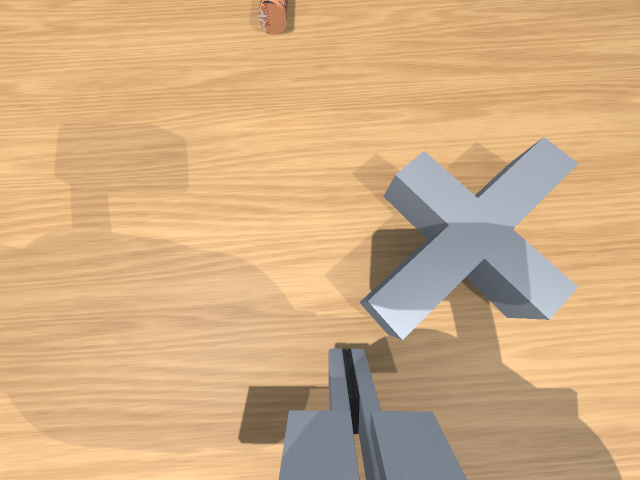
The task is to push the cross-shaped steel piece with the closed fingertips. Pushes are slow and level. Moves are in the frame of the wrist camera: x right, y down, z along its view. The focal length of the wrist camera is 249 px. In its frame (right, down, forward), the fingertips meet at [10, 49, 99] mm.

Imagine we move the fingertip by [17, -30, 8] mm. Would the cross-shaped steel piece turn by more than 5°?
Yes
